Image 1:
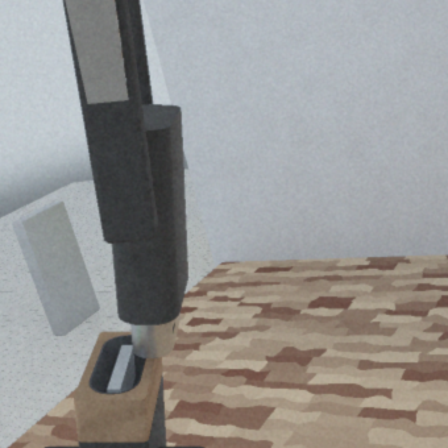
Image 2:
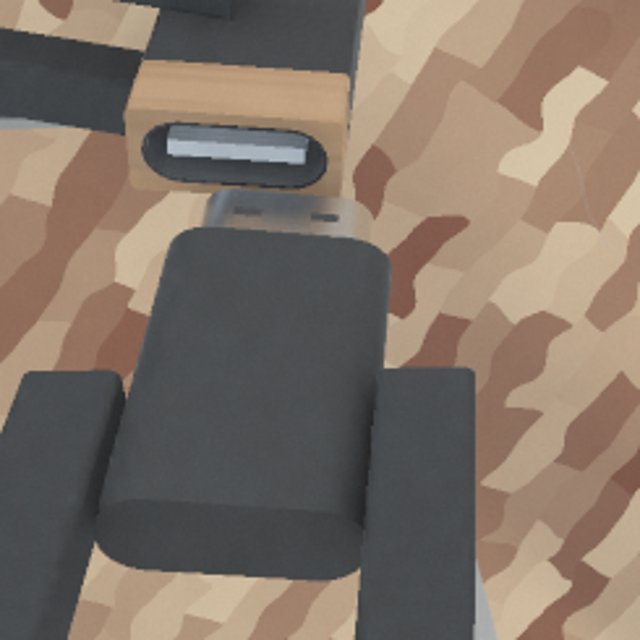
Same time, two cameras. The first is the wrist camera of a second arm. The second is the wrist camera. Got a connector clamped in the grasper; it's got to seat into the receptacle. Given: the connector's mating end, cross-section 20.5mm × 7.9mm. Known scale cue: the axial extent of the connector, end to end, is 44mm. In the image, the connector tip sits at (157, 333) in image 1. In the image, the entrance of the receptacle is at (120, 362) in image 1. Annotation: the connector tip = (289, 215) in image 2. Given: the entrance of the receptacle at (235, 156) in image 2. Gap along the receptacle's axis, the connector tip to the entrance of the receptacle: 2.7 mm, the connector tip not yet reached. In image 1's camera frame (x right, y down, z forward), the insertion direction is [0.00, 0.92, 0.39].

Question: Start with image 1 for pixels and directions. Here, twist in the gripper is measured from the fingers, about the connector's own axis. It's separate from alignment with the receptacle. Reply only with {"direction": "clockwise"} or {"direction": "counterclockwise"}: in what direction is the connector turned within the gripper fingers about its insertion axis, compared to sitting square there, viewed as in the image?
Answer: {"direction": "clockwise"}

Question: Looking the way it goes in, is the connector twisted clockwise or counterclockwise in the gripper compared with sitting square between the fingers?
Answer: It's twisted clockwise in the gripper.

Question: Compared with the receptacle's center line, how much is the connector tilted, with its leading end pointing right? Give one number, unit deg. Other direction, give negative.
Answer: 0

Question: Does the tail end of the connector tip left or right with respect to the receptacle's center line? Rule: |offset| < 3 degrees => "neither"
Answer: neither

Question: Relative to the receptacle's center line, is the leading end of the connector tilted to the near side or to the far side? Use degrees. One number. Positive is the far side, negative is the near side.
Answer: 0

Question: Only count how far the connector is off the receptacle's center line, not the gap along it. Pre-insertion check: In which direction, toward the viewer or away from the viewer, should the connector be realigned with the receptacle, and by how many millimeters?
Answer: Toward the viewer, 5.6 mm

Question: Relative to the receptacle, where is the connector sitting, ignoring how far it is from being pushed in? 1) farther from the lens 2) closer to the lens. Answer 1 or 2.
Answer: 1

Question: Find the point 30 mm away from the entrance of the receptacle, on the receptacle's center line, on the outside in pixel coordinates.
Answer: (108, 216)

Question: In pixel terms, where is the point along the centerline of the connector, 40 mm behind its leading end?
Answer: (145, 137)

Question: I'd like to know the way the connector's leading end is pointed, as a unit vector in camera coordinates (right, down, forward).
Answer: [0.01, 0.92, 0.39]

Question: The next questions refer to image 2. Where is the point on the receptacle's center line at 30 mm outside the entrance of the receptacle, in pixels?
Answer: (189, 354)

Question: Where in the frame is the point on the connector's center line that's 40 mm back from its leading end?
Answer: (238, 505)

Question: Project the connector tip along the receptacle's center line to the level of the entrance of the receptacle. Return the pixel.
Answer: (292, 199)

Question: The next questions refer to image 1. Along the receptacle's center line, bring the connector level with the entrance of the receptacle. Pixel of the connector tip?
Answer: (158, 345)

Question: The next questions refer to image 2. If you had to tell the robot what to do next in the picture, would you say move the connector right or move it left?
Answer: I'd say move it left.

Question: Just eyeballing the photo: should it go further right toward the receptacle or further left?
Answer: It should go further left.
